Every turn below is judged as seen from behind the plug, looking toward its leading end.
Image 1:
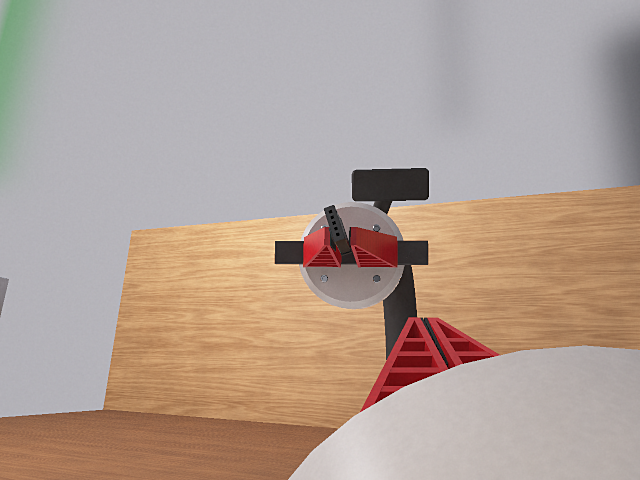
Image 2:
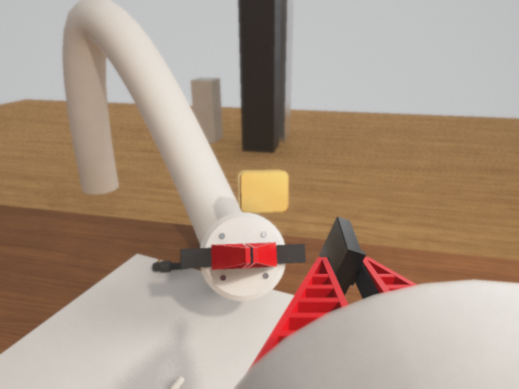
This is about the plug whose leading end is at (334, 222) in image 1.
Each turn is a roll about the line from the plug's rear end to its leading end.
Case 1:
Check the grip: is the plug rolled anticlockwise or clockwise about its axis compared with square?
clockwise
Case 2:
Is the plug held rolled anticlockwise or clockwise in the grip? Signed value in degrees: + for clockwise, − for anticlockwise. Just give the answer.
19
